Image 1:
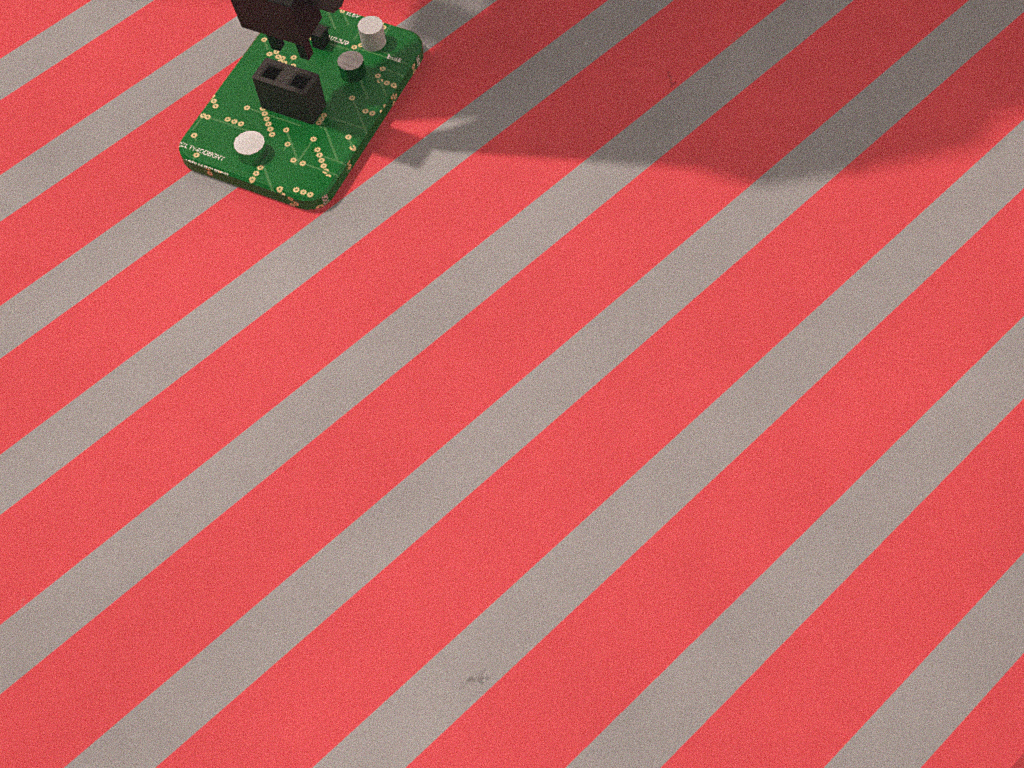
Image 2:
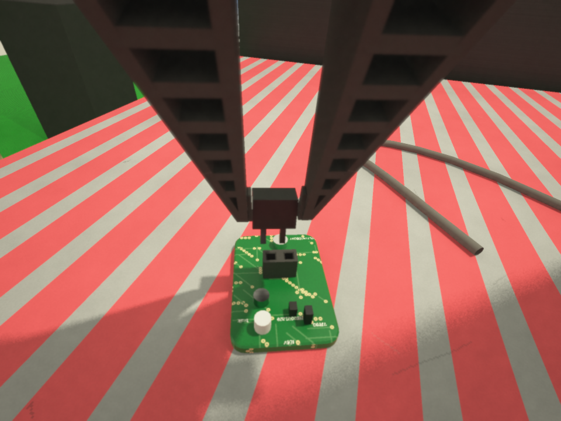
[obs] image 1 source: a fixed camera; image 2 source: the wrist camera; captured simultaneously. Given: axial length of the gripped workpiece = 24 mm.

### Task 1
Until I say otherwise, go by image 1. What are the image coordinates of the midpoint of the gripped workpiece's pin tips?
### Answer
(292, 50)
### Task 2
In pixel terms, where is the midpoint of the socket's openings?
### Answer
(285, 76)
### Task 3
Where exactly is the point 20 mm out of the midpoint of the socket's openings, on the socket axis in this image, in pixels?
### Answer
(268, 16)
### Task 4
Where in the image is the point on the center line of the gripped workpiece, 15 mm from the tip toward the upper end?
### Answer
(276, 8)
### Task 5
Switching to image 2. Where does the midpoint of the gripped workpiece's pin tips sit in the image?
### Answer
(272, 241)
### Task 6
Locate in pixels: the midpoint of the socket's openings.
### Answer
(280, 255)
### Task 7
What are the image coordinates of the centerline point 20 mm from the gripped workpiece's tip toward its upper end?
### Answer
(274, 201)
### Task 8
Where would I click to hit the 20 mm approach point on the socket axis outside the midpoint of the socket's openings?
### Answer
(282, 221)
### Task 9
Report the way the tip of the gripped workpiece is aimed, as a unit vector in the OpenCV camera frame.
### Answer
[-0.05, 0.84, 0.55]
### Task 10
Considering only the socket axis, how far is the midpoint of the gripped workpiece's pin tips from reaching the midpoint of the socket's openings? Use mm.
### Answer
9.4 mm
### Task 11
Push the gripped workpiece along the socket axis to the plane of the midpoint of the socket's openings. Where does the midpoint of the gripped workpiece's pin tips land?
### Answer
(271, 257)
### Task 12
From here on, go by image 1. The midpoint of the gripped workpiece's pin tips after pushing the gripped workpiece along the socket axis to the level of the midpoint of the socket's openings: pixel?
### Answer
(299, 78)
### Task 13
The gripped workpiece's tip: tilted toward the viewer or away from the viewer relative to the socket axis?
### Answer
Away
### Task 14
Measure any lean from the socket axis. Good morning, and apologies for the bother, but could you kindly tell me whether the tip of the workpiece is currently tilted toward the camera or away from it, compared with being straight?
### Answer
Away
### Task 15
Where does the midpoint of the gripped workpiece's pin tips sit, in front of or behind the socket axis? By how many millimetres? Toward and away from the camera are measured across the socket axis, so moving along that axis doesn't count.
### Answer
In front, 1.8 mm
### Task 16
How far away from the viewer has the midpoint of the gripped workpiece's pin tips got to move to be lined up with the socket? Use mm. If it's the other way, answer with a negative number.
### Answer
1.8
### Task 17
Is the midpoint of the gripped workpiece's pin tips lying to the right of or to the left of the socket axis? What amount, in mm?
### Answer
Right, 3.3 mm
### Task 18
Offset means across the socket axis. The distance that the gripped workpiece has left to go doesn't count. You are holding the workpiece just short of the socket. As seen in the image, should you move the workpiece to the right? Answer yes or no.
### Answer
No
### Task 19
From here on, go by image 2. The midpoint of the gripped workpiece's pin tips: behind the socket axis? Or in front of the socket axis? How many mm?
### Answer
In front, 1.2 mm
